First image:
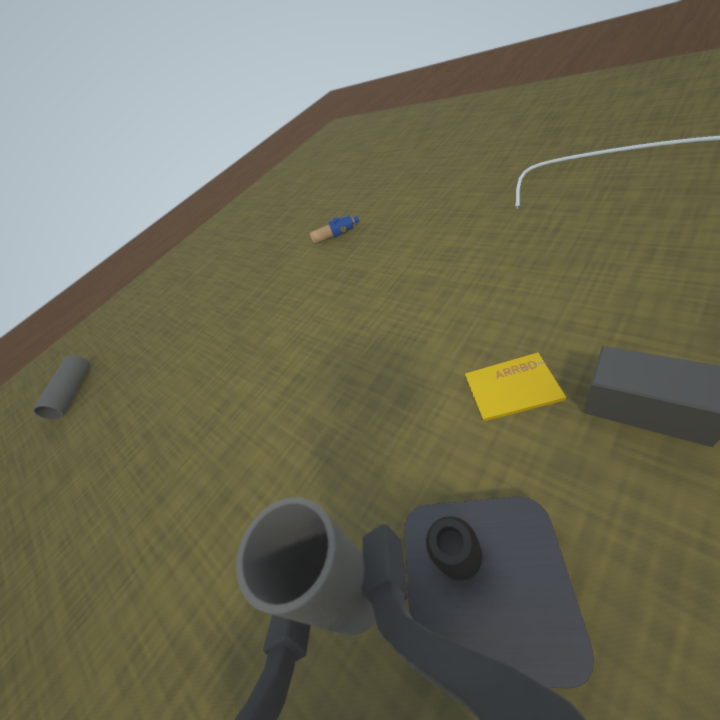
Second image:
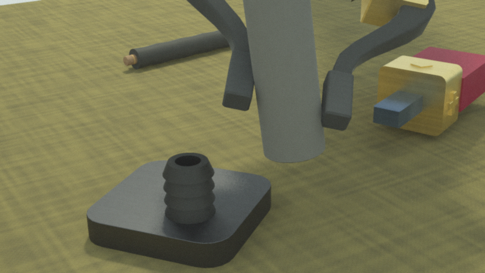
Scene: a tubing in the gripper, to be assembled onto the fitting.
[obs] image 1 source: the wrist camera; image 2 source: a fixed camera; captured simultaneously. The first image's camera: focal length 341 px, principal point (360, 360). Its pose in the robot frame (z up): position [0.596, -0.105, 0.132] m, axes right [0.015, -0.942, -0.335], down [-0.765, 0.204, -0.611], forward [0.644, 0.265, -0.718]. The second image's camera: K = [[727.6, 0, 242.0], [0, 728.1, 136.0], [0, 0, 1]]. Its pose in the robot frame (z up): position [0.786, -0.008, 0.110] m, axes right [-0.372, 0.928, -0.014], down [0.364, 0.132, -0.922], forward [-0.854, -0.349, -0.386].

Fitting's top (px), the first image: (449, 540)
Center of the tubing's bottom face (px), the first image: (352, 594)
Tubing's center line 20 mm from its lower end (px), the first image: (332, 581)
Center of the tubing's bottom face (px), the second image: (294, 150)
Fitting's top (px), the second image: (187, 160)
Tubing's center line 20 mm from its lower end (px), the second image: (286, 83)
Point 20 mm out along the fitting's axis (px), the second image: (184, 94)
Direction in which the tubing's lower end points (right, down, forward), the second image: [0.14, 0.92, 0.37]
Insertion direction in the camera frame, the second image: [0.01, 0.92, 0.39]
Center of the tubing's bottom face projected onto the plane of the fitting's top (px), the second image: (294, 157)
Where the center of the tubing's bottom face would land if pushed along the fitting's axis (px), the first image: (355, 595)
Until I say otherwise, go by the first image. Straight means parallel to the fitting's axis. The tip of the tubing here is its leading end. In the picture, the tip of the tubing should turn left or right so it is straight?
right
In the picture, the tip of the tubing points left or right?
left
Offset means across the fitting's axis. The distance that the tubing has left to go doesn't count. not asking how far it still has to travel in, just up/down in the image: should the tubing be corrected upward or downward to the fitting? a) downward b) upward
b
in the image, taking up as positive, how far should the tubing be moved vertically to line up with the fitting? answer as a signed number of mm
+11.7 mm
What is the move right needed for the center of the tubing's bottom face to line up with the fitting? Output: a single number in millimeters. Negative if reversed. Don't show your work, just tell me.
27.9
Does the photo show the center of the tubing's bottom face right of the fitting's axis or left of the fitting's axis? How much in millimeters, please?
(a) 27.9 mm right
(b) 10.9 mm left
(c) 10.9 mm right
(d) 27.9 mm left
d
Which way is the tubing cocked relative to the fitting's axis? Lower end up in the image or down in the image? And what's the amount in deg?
2° down
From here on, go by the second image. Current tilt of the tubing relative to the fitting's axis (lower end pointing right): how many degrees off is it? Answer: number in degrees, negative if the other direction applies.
7
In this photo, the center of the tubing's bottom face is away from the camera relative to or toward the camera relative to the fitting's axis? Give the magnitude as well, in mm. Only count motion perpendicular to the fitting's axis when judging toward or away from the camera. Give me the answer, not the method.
0.7 mm away
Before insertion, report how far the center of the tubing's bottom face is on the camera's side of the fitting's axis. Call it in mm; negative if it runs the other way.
-0.7
